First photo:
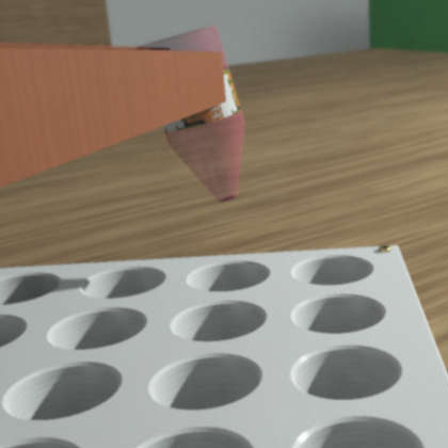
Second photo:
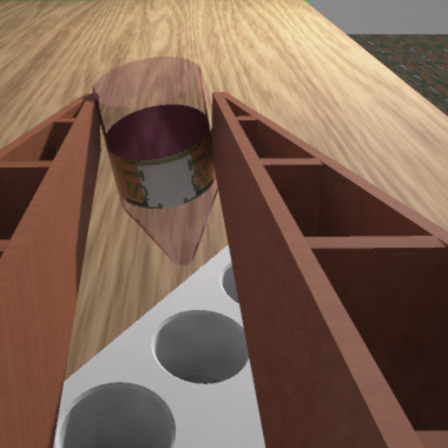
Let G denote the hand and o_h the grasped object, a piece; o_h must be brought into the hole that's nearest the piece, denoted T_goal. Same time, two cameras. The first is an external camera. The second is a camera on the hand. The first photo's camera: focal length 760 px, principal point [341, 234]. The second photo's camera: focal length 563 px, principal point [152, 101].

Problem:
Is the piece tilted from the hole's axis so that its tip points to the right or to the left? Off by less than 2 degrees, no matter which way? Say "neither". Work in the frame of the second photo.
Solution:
Right
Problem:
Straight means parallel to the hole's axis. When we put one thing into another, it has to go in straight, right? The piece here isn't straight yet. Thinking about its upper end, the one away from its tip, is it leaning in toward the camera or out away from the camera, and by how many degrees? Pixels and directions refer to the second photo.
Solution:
In toward the camera, 9 degrees.
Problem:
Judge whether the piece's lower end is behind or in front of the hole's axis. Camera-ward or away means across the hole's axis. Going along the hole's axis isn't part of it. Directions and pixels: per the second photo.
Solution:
Behind
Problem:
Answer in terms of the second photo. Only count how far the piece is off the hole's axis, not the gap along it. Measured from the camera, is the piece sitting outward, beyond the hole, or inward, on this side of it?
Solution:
Outward
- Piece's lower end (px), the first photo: [227, 198]
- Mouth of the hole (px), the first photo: [228, 275]
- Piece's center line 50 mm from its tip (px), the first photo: [182, 56]
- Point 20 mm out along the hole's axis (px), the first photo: [223, 221]
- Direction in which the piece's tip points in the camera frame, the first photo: [0.26, 0.92, 0.28]
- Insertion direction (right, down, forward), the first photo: [0.04, 0.95, 0.32]
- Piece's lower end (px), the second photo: [183, 257]
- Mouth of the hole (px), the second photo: [201, 343]
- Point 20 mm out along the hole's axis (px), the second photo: [202, 286]
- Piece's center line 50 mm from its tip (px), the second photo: [151, 104]
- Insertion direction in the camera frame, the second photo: [0.01, 0.94, 0.33]
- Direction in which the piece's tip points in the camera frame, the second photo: [0.18, 0.87, 0.45]
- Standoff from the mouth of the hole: 25.6 mm
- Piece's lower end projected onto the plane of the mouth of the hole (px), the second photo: [182, 329]
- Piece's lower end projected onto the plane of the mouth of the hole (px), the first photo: [234, 267]
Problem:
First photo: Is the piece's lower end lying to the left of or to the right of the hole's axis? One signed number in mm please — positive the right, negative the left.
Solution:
2.1
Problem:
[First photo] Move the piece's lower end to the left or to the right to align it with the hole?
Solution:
Left
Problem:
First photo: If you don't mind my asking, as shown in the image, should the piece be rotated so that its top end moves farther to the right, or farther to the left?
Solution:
Its top end should move 12° farther to the right.
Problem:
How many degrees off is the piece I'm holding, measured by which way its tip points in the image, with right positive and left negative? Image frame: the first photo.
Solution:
12°
